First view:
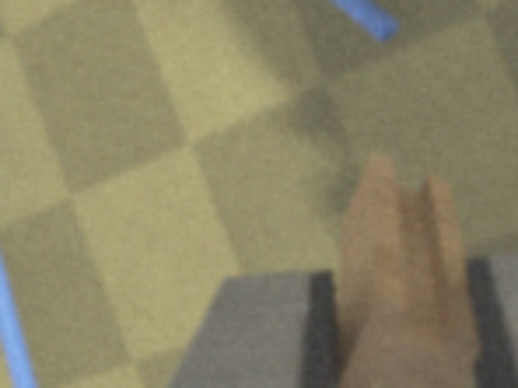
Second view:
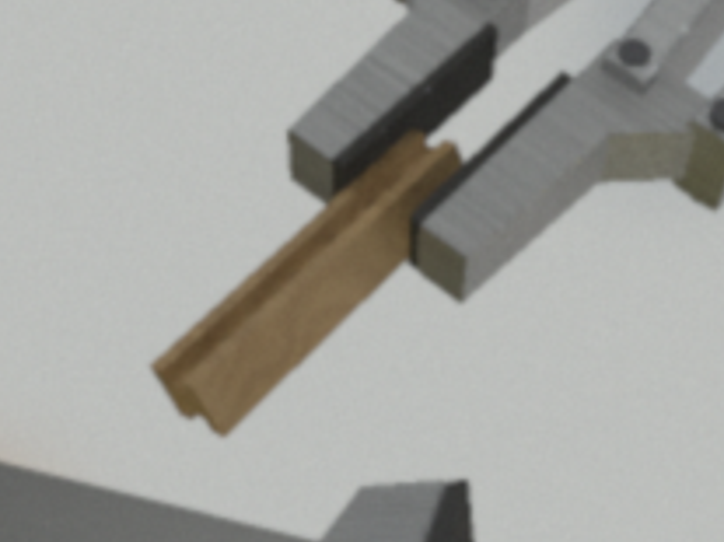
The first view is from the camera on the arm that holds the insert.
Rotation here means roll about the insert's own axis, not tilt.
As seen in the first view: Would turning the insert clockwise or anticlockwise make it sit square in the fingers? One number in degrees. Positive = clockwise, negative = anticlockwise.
-27

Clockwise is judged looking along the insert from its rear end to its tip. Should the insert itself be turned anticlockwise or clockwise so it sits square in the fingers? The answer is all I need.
Anticlockwise

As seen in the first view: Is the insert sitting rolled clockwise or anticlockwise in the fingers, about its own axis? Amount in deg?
27 degrees clockwise
